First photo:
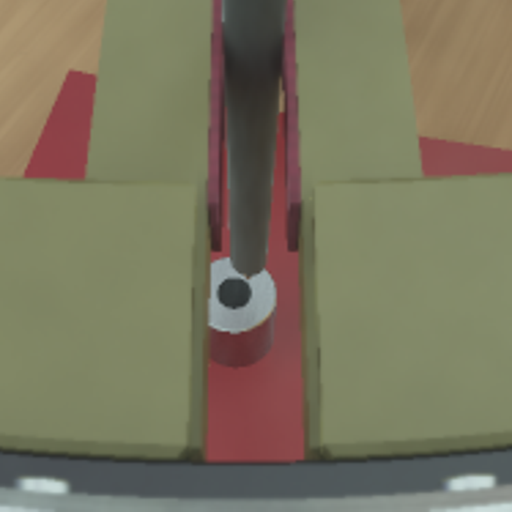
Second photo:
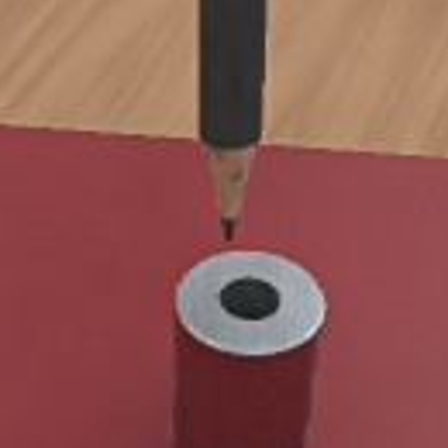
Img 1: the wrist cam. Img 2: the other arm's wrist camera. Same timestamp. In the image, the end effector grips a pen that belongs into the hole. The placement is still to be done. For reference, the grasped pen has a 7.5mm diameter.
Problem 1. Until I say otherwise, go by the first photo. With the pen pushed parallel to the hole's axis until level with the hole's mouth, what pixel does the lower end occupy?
(248, 295)
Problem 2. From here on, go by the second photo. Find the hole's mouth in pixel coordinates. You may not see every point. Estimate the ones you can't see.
(250, 298)
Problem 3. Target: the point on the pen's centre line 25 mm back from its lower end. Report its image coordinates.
(231, 50)
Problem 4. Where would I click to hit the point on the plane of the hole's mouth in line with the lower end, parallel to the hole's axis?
(224, 298)
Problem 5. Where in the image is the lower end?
(228, 239)
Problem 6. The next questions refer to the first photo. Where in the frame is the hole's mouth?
(234, 293)
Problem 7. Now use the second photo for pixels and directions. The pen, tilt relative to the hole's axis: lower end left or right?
Right
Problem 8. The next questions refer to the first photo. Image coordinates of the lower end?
(248, 278)
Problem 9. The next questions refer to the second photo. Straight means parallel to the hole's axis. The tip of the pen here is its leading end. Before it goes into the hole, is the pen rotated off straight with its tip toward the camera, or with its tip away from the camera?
It's rotated with its tip toward the camera.
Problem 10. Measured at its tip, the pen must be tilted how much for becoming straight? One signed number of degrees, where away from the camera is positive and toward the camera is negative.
+7°
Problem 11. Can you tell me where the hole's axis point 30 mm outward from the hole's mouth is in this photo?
(266, 103)
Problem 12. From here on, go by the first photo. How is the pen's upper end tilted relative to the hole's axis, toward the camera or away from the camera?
Toward
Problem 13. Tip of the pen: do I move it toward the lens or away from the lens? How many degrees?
Toward the lens, 7°
